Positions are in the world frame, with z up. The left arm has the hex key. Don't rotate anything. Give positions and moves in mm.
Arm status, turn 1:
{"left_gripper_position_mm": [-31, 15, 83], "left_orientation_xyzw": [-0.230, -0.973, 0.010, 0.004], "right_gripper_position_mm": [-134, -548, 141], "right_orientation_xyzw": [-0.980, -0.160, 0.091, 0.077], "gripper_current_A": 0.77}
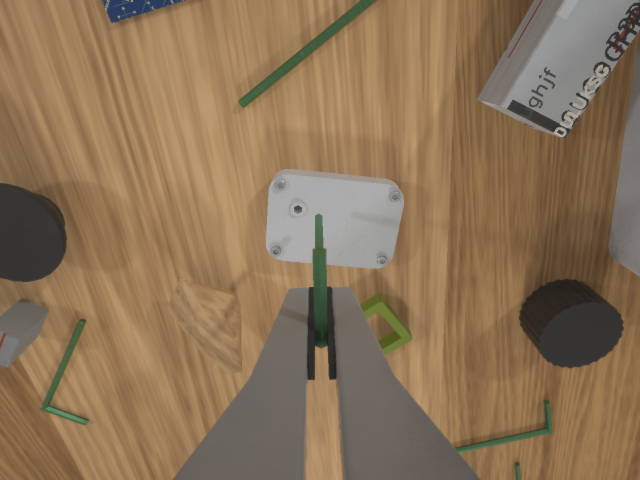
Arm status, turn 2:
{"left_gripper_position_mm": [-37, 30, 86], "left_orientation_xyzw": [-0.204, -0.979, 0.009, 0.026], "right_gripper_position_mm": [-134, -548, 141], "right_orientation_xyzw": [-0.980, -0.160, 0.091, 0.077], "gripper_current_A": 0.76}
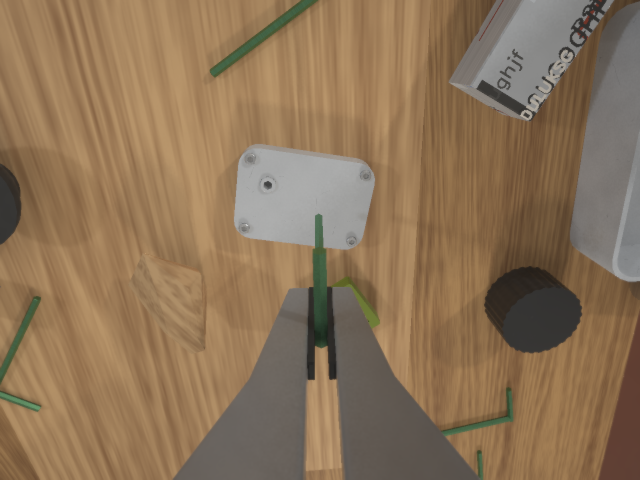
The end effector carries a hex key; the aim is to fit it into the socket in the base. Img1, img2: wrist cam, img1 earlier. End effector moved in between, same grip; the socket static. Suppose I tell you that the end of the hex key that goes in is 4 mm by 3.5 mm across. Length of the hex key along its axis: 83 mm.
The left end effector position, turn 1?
[-31, 15, 83]
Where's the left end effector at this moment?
[-37, 30, 86]
